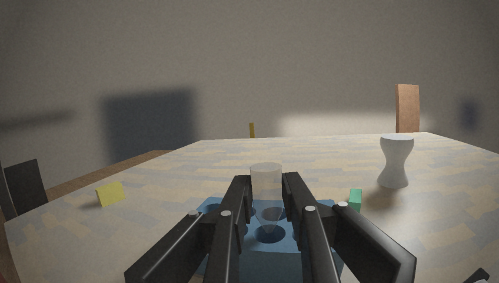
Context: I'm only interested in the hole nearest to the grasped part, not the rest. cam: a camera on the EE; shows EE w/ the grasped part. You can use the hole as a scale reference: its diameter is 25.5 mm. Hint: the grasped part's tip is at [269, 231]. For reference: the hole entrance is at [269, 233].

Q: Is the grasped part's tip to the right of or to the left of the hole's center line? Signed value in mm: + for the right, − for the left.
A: -0.3

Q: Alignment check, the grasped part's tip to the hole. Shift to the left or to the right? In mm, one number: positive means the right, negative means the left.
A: 0.3

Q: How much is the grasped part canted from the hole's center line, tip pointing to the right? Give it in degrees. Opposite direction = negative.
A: 0
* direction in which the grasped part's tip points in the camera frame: [0.07, 0.99, 0.15]
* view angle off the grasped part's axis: 53 degrees
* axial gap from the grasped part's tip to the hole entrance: 1.8 mm
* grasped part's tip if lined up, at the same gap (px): [269, 231]
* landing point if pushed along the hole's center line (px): [269, 233]
